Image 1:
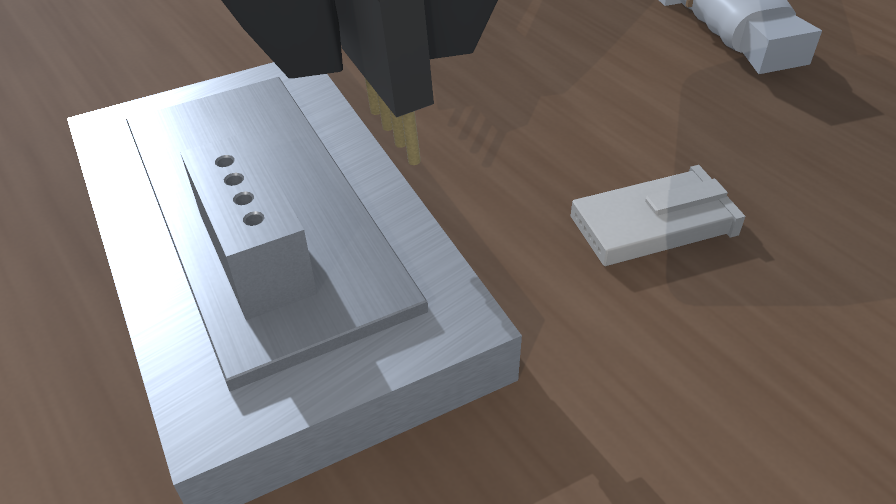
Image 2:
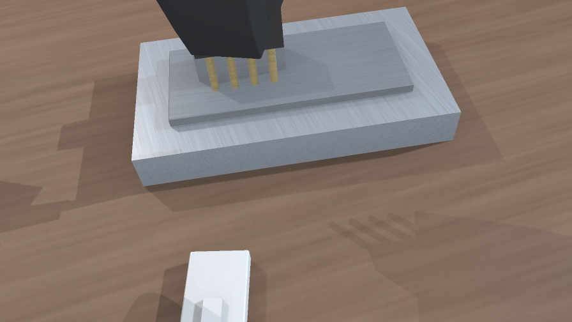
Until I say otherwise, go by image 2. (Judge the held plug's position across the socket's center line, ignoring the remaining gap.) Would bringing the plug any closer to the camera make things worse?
Yes
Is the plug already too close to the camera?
Yes
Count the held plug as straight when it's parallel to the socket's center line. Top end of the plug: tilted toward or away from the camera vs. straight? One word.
away
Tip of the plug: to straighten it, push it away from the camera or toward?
Away
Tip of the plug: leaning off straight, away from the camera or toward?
Toward
